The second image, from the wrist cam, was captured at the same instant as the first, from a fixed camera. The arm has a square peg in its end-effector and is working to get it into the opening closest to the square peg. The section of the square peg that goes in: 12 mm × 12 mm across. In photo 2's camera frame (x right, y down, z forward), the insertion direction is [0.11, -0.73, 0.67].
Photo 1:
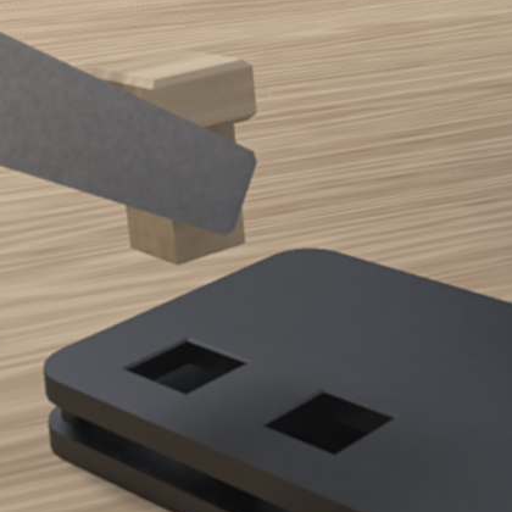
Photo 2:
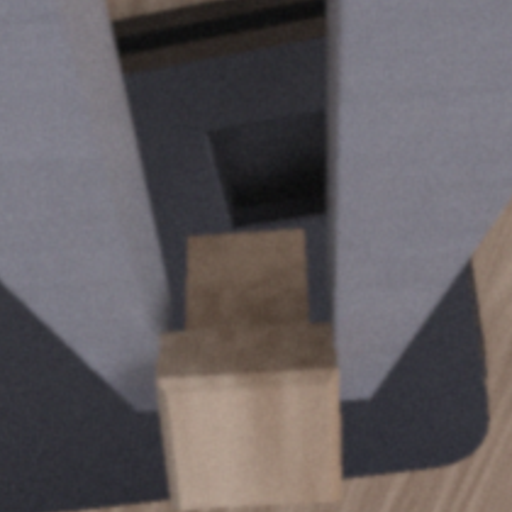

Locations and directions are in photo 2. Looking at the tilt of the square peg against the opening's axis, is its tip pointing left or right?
Left
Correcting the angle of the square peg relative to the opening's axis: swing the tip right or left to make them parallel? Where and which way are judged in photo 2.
Right
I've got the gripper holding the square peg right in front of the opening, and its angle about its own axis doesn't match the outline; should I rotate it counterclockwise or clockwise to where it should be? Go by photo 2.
Rotate it 9.2° counterclockwise.
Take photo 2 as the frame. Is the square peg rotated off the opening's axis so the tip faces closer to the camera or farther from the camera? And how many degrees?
1.1 degrees farther
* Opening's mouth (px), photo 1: (186, 364)
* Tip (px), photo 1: (187, 246)
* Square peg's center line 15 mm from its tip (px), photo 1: (177, 146)
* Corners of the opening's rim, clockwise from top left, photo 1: (124, 368), (187, 338), (248, 361), (186, 393)
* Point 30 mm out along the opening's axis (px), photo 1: (176, 175)
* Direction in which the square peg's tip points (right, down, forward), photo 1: [0.08, 0.97, 0.25]
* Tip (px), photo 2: (249, 279)
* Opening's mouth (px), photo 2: (275, 174)
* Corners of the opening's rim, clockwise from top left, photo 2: (206, 134), (321, 114), (342, 212), (232, 230)
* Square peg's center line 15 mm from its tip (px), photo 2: (250, 368)
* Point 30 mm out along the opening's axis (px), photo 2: (259, 339)
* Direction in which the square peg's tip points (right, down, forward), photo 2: [0.03, -0.73, 0.69]
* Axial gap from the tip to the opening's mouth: 19.5 mm
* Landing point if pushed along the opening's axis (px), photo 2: (259, 176)
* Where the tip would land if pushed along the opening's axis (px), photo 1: (194, 368)
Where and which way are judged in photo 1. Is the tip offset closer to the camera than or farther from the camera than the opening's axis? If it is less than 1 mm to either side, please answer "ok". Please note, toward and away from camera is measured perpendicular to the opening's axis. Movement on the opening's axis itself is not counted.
Closer
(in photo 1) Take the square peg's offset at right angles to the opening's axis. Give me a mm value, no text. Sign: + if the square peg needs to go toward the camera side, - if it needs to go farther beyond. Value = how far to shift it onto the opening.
-1.4
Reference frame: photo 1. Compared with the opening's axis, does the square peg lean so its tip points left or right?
Right
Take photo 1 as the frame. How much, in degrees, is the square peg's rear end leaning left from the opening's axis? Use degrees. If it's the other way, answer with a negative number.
2.7
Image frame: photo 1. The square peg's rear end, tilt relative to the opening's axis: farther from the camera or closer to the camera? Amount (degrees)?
3.2 degrees farther
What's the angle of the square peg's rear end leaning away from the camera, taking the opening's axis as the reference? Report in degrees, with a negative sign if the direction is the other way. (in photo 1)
3.2
